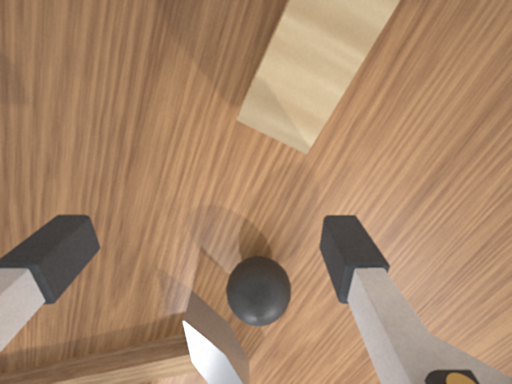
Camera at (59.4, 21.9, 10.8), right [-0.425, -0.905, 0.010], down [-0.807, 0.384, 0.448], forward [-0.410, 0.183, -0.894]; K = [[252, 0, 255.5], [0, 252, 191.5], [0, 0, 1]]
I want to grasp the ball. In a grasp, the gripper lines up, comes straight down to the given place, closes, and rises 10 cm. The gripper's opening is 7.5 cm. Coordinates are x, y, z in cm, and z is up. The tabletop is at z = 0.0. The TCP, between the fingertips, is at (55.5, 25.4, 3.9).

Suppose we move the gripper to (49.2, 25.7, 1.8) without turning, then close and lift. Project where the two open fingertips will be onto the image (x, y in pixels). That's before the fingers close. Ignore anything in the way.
(198, 301) and (345, 300)

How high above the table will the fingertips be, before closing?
1.8 cm

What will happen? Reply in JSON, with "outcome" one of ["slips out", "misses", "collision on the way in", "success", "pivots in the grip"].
{"outcome": "success"}

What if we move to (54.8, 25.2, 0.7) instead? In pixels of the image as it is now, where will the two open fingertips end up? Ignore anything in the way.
(149, 200) and (313, 200)

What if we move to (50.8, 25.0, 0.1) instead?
(200, 252) and (338, 252)
